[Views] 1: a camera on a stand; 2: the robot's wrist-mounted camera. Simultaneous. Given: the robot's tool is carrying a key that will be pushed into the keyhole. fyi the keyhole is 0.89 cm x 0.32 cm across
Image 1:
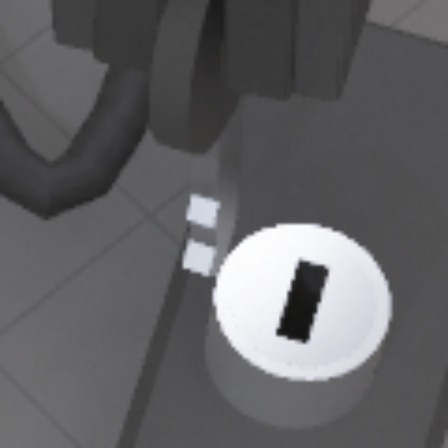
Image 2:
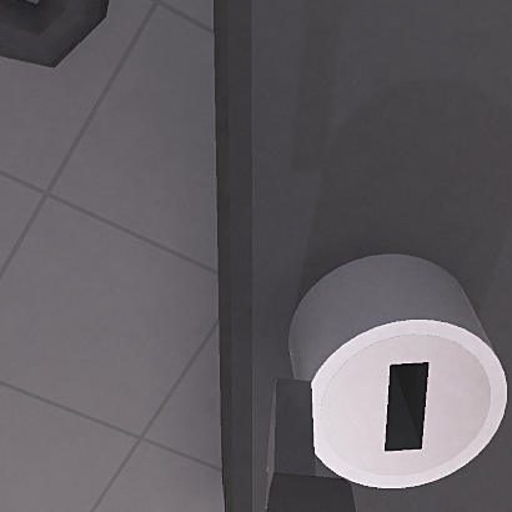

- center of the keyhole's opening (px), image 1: [302, 301]
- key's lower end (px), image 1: [208, 262]
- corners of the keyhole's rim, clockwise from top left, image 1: [298, 258], [330, 267], [307, 344], [275, 335]
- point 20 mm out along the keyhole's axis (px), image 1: [328, 200]
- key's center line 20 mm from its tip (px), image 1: [214, 124]
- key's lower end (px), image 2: [288, 409]
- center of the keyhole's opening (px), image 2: [406, 407]
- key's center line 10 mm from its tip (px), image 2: [288, 476]
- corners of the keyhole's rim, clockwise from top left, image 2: [389, 364], [429, 361], [421, 448], [384, 451]
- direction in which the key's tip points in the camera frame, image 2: [-0.01, -0.26, 0.96]
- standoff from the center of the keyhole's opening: 0.5 mm
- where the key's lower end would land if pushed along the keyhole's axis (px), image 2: [287, 405]
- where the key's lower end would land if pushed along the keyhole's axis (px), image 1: [208, 265]
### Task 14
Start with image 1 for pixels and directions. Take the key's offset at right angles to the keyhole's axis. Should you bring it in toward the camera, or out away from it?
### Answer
In toward the camera
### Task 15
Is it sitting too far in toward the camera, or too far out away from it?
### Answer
Too far out away from it
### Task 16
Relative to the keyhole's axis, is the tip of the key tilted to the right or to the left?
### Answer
right
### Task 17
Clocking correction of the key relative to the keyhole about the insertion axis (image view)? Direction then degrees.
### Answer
CCW 6 deg
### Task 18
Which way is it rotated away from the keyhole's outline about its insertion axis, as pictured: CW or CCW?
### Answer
CW
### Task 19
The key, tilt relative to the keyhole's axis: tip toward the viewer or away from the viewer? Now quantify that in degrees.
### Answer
11° toward
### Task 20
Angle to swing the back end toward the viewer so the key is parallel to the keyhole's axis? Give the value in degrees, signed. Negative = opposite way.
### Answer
11
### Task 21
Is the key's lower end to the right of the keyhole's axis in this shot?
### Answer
no
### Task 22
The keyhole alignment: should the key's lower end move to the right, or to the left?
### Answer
right
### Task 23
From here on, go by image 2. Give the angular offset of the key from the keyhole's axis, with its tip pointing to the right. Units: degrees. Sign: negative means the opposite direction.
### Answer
4
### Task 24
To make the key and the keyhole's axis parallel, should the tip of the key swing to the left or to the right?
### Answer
left
